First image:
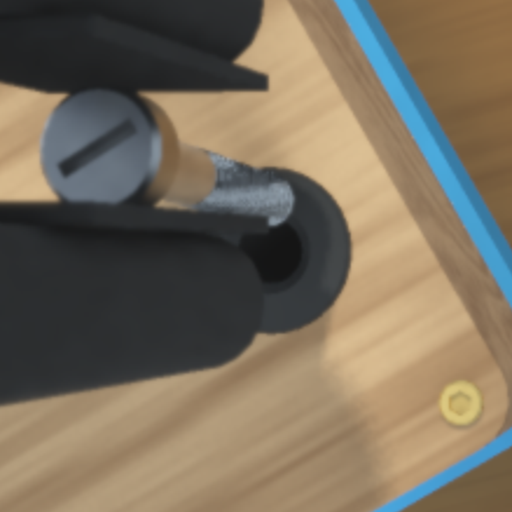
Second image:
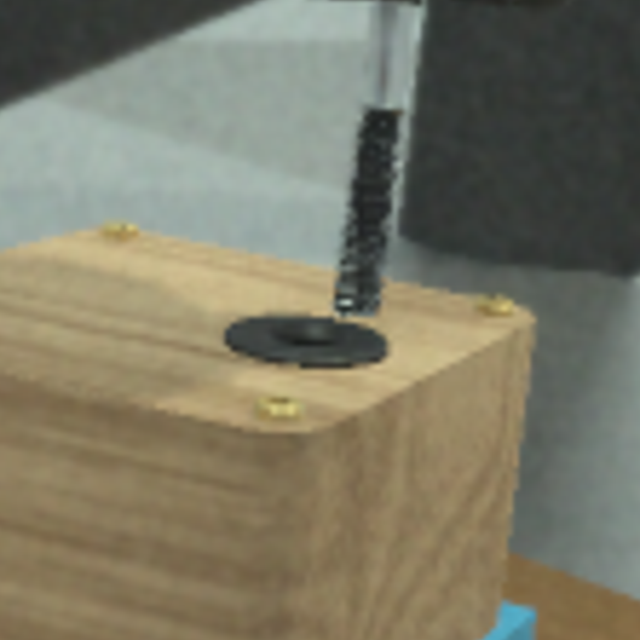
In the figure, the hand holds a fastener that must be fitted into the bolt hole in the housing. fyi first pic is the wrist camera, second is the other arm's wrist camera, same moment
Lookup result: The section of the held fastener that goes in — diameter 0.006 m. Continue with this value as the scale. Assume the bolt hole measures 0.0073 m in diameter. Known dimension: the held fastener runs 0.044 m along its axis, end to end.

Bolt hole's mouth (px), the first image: (267, 250)
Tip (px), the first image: (268, 200)
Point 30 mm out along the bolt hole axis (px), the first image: (188, 248)
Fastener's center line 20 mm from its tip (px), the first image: (200, 179)
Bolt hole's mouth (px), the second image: (308, 335)
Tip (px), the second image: (355, 314)
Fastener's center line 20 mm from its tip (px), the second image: (378, 137)
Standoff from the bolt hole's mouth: 2 mm
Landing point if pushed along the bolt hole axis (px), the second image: (352, 333)
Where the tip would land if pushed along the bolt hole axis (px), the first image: (273, 200)
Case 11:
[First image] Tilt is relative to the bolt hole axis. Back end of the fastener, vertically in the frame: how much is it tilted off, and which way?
4°, up
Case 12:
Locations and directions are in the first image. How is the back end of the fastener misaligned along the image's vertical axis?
Tilted up
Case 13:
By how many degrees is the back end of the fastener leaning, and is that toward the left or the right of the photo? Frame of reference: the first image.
5°, toward the left.
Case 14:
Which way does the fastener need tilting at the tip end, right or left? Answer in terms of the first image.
Left
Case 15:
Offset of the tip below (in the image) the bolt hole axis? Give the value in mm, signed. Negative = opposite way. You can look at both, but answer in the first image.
-5
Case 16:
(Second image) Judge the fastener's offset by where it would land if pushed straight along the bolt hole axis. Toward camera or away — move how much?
3 mm toward the camera.
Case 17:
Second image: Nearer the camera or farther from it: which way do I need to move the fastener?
Nearer the camera.
